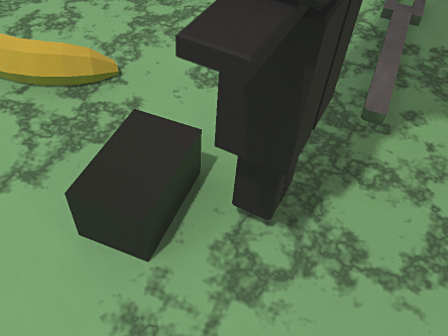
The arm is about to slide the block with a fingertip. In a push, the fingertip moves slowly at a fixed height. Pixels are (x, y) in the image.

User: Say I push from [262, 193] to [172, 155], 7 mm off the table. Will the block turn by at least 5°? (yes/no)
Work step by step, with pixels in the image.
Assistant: In the image, it goes mostly left.
The center of mass is at [141, 181]. Projected to the push's height, it's at [142, 191].
The push's line passes above the center of mass.
Pushing left, above the center of mass, turns it counterclockwise.
Answer: yes
